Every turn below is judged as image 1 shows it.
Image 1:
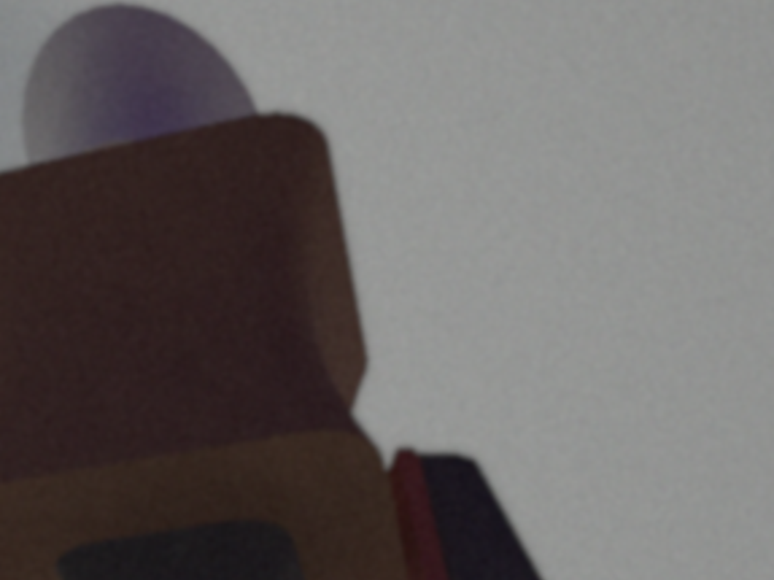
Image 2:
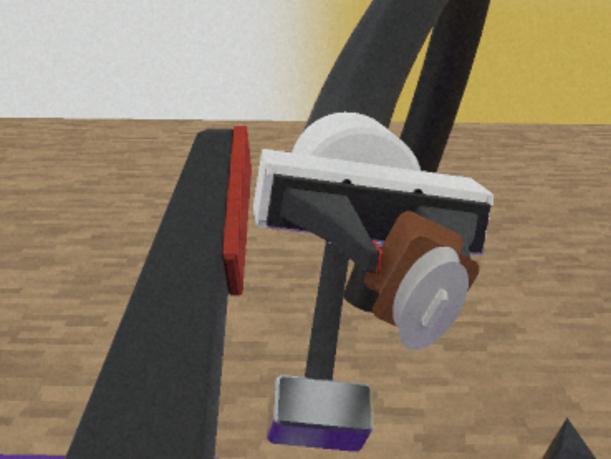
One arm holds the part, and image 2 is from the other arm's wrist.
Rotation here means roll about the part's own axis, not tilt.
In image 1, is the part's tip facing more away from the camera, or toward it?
Away
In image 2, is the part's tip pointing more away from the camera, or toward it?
Toward
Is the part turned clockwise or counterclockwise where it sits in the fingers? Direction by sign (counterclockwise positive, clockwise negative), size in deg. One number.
18
